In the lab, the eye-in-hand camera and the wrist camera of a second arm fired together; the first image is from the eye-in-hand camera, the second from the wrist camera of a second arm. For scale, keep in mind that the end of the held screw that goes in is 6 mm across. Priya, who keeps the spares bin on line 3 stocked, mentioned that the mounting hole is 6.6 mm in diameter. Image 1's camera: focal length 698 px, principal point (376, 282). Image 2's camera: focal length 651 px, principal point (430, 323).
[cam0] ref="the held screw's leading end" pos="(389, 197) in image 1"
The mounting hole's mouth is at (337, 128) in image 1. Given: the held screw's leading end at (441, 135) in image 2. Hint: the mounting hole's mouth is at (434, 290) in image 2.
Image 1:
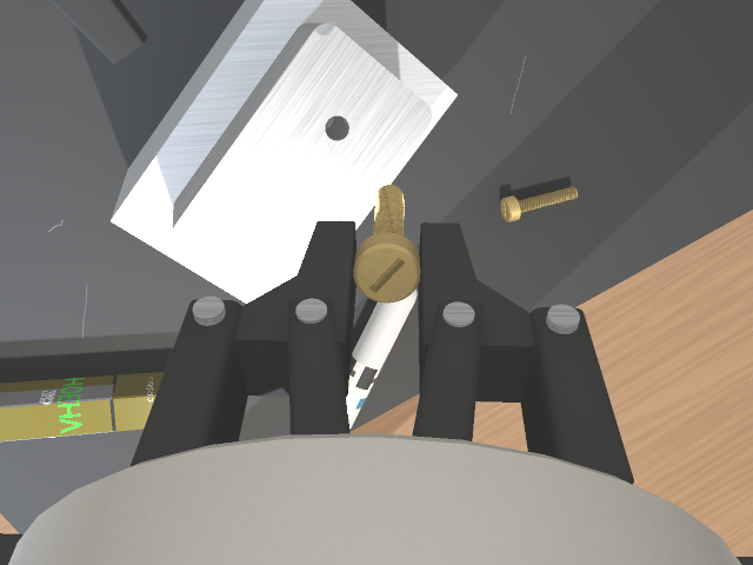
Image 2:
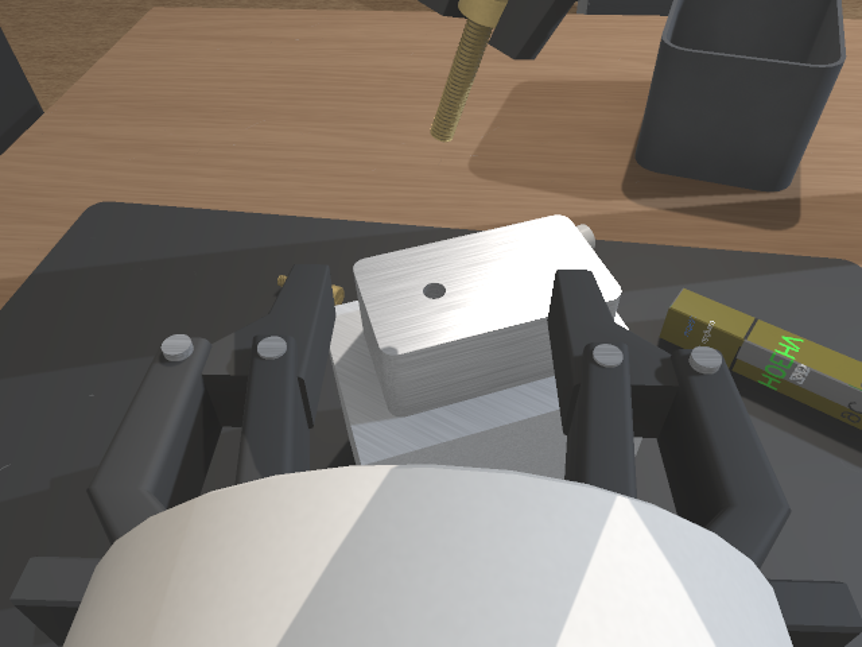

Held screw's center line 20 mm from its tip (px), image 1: (388, 236)
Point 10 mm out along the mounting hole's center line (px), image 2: (433, 264)
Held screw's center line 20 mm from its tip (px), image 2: (467, 59)
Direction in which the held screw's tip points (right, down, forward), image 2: [-0.28, 0.62, 0.73]
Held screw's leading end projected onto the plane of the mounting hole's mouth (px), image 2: (444, 271)
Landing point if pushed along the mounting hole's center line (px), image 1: (344, 159)
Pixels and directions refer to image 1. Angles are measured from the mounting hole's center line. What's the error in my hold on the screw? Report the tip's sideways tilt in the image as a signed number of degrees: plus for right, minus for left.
16.5°
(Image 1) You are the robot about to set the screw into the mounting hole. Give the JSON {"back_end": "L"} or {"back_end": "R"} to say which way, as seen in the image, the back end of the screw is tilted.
{"back_end": "L"}
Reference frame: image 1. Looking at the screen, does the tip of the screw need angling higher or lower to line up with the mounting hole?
Lower
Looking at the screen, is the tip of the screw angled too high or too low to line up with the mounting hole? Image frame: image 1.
Too high
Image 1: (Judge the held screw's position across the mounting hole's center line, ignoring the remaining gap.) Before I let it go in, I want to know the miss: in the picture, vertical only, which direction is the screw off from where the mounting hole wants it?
Down
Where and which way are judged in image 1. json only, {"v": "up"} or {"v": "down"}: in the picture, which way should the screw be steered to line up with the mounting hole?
{"v": "up"}
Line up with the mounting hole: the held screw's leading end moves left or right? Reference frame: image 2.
Left
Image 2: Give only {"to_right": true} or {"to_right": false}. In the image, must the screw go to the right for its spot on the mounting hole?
{"to_right": false}
